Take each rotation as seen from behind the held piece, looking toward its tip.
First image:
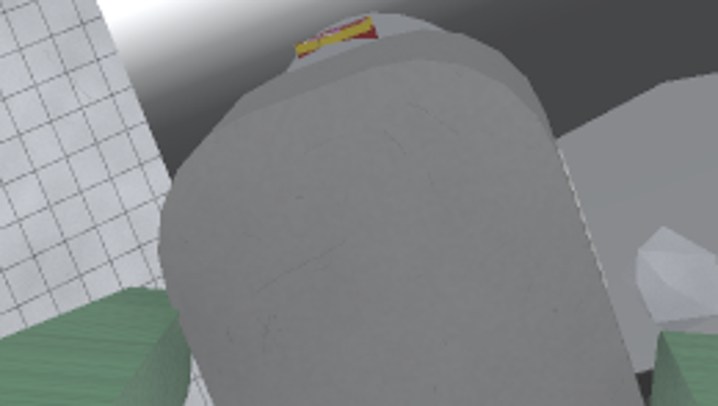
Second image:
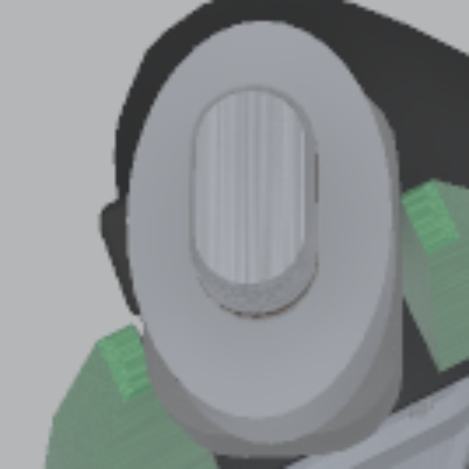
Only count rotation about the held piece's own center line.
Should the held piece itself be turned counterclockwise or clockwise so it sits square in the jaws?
clockwise

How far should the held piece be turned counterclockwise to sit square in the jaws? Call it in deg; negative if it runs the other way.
-24.6
